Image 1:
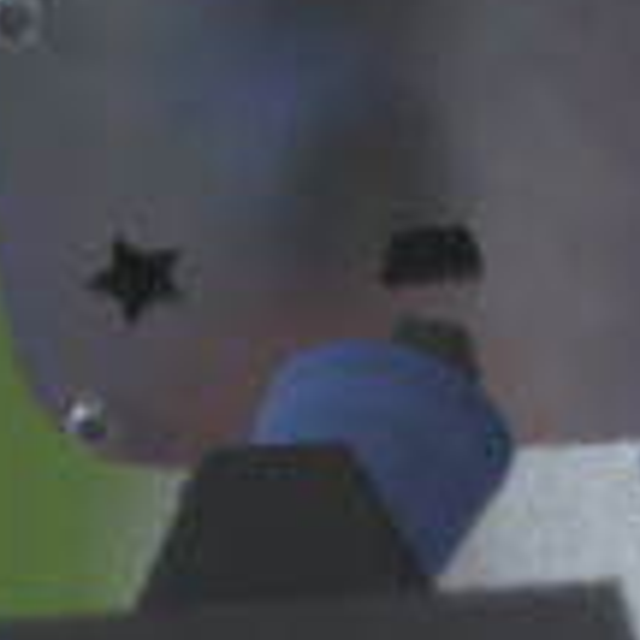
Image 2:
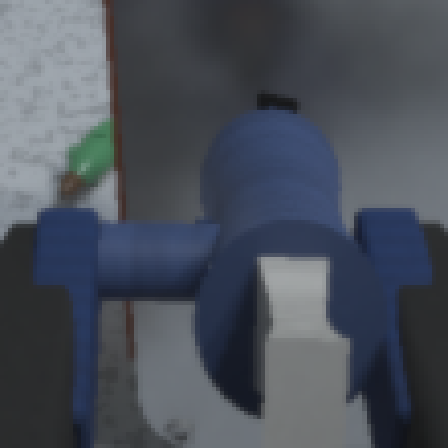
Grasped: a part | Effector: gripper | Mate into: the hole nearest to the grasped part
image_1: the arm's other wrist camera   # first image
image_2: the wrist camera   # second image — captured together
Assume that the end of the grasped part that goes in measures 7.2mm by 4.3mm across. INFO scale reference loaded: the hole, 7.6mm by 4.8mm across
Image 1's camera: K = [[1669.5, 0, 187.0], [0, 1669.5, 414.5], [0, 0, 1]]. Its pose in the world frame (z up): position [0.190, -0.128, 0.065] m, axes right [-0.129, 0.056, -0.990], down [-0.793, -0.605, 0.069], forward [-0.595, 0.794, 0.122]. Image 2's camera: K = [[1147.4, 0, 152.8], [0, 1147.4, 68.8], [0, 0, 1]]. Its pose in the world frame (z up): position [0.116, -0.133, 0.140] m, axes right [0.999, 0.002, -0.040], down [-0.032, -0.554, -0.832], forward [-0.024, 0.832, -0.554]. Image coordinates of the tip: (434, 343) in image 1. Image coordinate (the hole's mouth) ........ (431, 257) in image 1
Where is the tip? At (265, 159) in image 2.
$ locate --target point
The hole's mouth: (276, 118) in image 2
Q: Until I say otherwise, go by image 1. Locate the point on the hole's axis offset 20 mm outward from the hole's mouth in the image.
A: (451, 429)
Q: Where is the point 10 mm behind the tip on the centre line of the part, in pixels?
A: (387, 435)
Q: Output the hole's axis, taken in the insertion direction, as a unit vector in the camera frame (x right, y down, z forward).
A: [0.06, -0.61, 0.79]
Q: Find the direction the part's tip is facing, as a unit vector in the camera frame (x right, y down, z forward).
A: [0.40, -0.62, 0.68]
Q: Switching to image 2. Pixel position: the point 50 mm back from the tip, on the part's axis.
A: (299, 382)
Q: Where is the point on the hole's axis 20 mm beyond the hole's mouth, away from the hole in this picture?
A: (294, 237)
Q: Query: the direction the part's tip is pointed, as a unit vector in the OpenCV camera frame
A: [0.05, -0.22, 0.97]
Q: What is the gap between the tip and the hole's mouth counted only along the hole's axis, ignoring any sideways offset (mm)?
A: 7.8 mm
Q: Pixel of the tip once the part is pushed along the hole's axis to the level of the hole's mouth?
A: (260, 117)
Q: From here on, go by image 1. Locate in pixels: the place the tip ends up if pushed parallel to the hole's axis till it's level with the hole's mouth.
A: (428, 280)
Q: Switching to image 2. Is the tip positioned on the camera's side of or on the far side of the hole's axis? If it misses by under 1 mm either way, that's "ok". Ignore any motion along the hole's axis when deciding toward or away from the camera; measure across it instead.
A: ok
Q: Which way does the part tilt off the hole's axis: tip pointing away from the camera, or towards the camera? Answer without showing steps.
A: Away
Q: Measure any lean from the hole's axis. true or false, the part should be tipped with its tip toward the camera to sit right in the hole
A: true
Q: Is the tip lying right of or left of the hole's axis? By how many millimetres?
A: Left, 1.9 mm
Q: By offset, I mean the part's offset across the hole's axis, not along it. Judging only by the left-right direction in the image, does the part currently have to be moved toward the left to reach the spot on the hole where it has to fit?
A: No
